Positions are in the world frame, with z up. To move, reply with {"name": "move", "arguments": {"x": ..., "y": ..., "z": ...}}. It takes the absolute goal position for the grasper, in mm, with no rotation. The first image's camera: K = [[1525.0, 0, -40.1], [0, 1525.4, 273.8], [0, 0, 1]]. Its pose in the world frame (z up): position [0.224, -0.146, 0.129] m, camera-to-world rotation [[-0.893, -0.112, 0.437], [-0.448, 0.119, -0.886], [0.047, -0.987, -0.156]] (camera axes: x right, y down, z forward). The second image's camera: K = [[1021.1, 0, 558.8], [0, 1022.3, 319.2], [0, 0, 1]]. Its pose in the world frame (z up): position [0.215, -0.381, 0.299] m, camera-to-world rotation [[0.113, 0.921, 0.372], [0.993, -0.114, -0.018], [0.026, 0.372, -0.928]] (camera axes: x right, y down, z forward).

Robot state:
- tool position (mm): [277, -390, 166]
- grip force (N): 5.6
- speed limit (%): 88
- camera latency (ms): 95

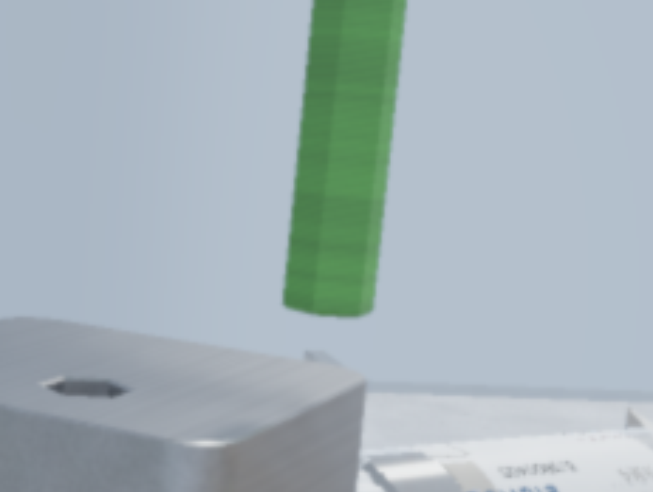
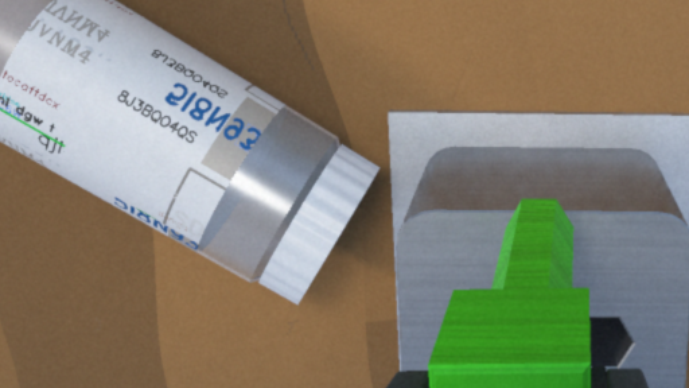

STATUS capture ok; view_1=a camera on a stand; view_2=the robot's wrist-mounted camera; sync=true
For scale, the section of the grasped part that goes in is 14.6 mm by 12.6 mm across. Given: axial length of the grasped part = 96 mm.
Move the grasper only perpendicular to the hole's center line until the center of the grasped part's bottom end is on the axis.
{"name": "move", "arguments": {"x": 313, "y": -379, "z": 166}}
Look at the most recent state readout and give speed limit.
88%
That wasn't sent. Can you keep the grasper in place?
{"name": "move", "arguments": {"x": 277, "y": -390, "z": 166}}
